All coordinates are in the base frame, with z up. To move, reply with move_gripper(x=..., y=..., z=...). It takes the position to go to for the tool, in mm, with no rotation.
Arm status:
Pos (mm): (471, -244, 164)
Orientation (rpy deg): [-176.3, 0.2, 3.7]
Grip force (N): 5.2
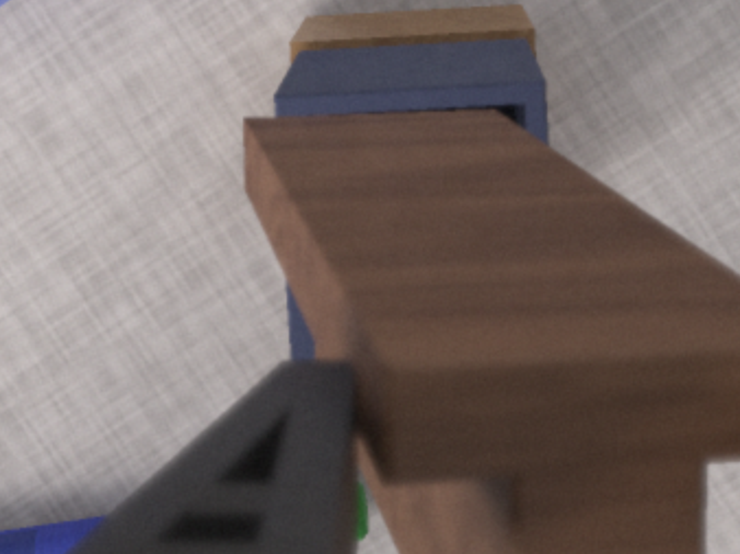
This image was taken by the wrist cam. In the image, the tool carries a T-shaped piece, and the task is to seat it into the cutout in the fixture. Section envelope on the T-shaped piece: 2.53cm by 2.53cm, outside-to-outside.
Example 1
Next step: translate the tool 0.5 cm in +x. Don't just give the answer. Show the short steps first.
Now at (471, -244, 164)
Move by (5, 0, 0)
x: 471 + 5 = 476
y: -244 + 0 = -244
z: 164 + 0 = 164
Answer: move_gripper(x=476, y=-244, z=164)
